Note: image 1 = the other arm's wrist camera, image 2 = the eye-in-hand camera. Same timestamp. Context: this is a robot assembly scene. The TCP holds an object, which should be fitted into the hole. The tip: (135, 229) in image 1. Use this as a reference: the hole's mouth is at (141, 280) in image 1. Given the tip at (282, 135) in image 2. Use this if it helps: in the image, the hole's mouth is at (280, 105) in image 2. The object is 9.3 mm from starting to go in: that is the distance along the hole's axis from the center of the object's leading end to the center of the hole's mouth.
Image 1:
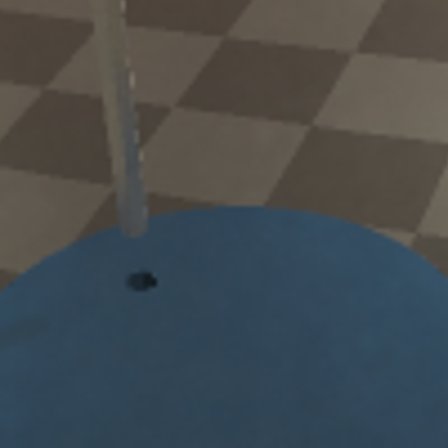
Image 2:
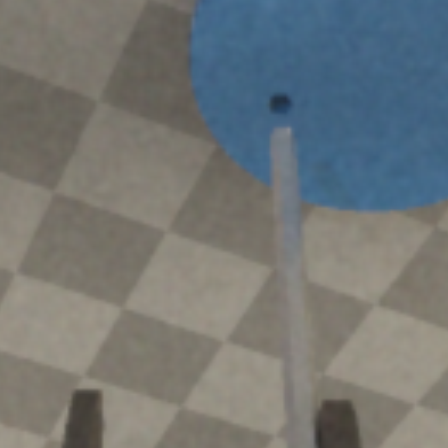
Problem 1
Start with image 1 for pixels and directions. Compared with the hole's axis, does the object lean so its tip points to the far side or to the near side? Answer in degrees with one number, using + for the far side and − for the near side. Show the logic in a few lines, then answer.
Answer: If it were straight, the object would be seen about 54° from end-on
It's seen about 54° from end-on
Its tail end leans 54 - 54 = 0°
=> 0

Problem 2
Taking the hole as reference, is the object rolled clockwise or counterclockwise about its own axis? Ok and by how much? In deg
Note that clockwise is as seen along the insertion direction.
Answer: Hard to tell from this view: probably between 24° clockwise and 10° counterclockwise. A closer look or another angle would help.
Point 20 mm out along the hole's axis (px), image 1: (127, 168)
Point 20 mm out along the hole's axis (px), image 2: (284, 173)
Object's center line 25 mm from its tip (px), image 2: (289, 230)
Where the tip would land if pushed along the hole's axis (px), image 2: (280, 105)
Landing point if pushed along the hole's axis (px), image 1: (141, 280)
